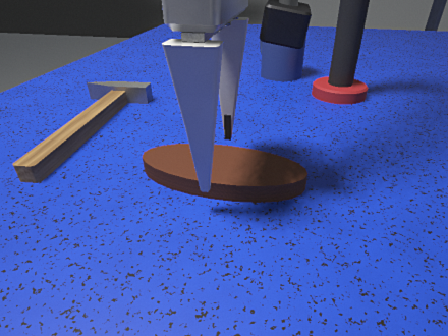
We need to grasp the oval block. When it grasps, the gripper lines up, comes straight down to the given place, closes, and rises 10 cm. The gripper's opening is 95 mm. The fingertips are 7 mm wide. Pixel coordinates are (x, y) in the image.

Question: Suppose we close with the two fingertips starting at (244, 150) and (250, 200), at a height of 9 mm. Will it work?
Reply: Yes.
